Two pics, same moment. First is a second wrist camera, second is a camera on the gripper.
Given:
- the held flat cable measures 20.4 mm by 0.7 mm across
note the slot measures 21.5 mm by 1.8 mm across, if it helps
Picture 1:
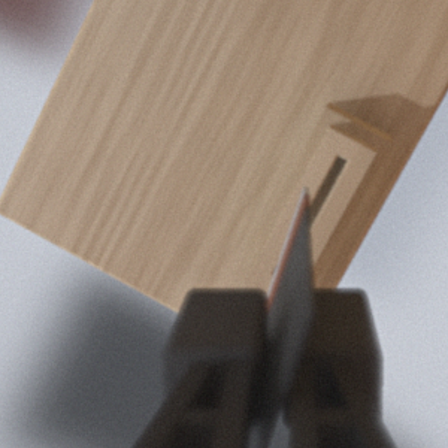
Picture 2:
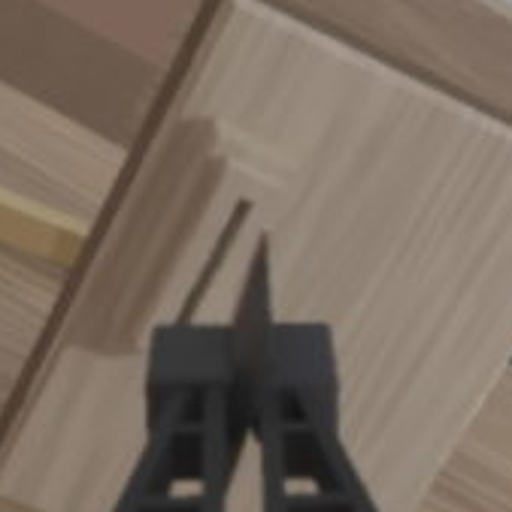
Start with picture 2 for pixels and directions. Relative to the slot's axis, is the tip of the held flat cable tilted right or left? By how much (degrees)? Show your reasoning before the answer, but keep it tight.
Tip at x=238, y=295
30 mm back along its center line: x=239, y=399
If it were straight, that would be at x=266, y=405
The difference has a component of 24.7 px left
At about 9.54 px/mm, that's 24.7 / 9.54 = 2.6 mm
Its rear end leans asin(2.6 / 30) = 5° that way, so its tip points right
Answer: 5 deg right

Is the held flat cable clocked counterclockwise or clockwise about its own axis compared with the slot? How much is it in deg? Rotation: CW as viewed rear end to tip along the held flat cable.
9 deg counterclockwise

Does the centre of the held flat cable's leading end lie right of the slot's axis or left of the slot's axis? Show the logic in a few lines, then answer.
Tip at x=238, y=295, slot at x=208, y=271
Gap along the axis ≈ 13.4 mm
Pushed straight in, it lands at x=228, y=256
Its miss has a component of 23.2 px right
Scale that way ≈ 7.62 px/mm
Offset = 23.2 / 7.62 = 3.0 mm
Answer: Right

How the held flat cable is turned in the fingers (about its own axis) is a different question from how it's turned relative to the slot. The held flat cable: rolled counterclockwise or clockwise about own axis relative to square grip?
Clockwise

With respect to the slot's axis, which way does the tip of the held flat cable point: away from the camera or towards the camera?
Away

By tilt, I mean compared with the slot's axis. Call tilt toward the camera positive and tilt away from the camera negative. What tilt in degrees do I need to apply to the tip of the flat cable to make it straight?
+2°

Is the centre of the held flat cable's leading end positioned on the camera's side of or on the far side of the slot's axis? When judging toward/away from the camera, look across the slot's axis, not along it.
Camera's side

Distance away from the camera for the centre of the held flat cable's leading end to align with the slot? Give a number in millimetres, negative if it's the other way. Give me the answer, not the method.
1.5
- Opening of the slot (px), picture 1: x=310, y=218
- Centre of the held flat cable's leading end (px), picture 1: x=282, y=256
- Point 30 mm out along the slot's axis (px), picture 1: x=289, y=283
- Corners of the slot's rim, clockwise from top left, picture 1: x=337, y=155, x=347, y=161, x=282, y=279, x=273, y=273
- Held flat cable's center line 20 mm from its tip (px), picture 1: x=279, y=315
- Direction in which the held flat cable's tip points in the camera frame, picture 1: [0.00, -0.13, 0.99]
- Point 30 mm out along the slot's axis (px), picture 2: x=229, y=369
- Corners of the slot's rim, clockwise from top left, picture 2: x=239, y=198, x=251, y=204, x=178, y=341, x=166, y=336
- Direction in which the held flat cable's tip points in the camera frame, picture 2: [0.01, -0.43, 0.91]
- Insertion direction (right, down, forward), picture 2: [-0.09, -0.44, 0.89]
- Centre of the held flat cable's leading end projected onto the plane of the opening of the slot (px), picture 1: x=292, y=230

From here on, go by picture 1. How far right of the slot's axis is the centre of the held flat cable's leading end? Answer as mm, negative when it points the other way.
-1.9

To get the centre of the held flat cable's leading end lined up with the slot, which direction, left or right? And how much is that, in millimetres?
1.9 mm right
